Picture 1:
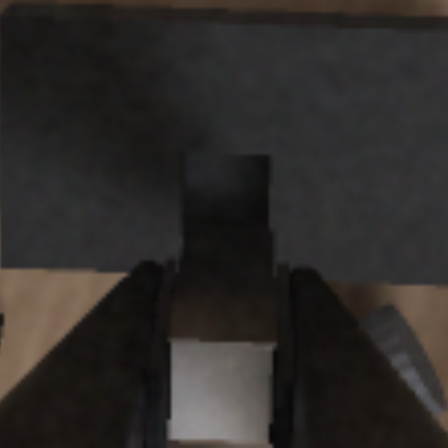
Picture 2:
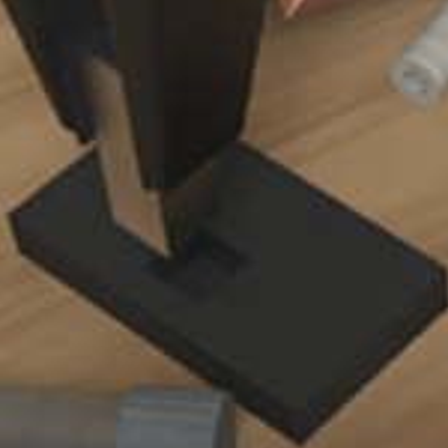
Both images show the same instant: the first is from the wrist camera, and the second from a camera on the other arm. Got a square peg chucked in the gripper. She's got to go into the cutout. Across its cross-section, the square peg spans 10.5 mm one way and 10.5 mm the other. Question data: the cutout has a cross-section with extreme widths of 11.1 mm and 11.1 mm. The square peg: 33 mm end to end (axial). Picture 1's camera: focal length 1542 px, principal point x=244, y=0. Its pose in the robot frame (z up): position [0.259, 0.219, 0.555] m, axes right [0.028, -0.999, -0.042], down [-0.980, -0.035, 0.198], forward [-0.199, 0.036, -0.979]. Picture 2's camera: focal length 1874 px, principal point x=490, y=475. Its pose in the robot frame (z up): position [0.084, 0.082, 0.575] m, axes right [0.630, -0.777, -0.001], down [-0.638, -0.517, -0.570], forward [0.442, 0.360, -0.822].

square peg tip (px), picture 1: x=228, y=269
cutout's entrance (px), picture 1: x=225, y=195
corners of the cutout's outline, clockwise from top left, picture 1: x=182, y=151, x=270, y=155, x=268, y=239, x=180, y=236
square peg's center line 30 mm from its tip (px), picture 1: x=221, y=382
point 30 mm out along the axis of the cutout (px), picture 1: x=210, y=286
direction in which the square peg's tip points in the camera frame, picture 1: [0.01, -0.20, 0.98]
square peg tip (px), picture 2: x=169, y=218
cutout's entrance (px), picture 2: x=197, y=263
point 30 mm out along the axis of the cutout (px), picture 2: x=167, y=111
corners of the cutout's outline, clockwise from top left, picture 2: x=142, y=267, x=196, y=223, x=251, y=259, x=198, y=305
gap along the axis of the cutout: 14 mm
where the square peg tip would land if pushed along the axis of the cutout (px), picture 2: x=182, y=285
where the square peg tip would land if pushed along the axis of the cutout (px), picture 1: x=234, y=228
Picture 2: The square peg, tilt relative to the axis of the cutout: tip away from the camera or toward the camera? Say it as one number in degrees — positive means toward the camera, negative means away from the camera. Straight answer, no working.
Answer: -1
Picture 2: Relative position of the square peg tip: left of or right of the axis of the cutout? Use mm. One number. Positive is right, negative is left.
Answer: -3
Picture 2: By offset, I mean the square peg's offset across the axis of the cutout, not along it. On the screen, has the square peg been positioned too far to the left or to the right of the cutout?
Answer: It has been positioned too far to the left.
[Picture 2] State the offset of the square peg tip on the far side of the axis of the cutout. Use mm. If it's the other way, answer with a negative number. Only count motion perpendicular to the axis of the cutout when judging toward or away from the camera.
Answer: -4
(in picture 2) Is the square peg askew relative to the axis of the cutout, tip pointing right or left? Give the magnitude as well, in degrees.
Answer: left, 1°
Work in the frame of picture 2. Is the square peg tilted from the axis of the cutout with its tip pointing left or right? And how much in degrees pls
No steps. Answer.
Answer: left, 1°
